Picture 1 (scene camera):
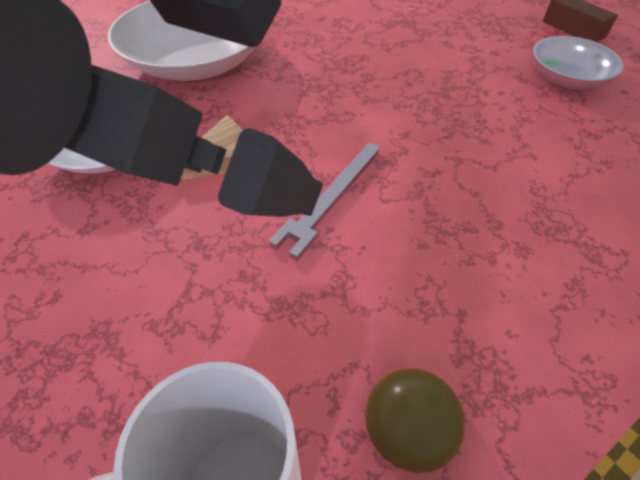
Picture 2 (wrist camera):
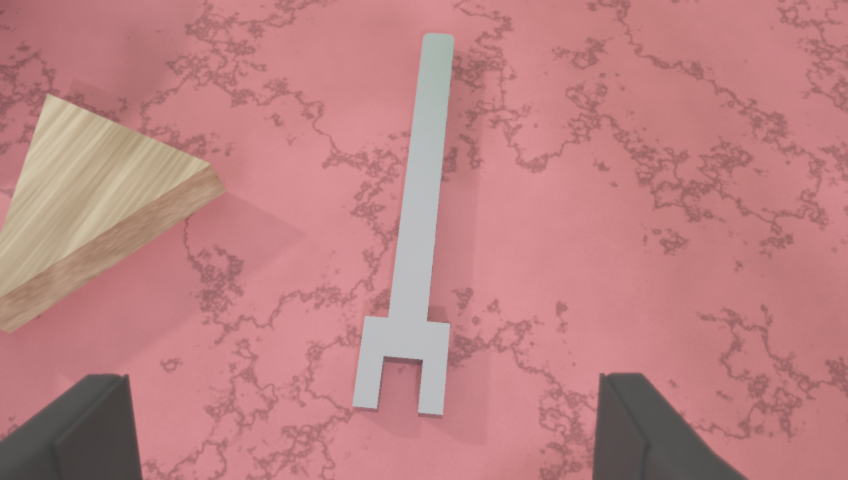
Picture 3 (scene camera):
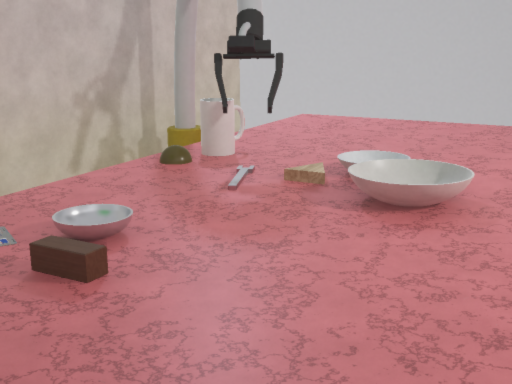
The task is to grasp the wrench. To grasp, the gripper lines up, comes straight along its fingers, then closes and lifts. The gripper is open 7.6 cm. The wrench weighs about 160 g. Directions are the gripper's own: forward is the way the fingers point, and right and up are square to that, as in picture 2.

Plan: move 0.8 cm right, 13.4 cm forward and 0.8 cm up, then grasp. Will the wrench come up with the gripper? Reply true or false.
true

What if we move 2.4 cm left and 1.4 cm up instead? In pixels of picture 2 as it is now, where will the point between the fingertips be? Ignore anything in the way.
(215, 353)

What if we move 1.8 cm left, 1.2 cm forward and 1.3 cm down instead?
(278, 458)

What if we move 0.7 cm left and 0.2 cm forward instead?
(325, 426)
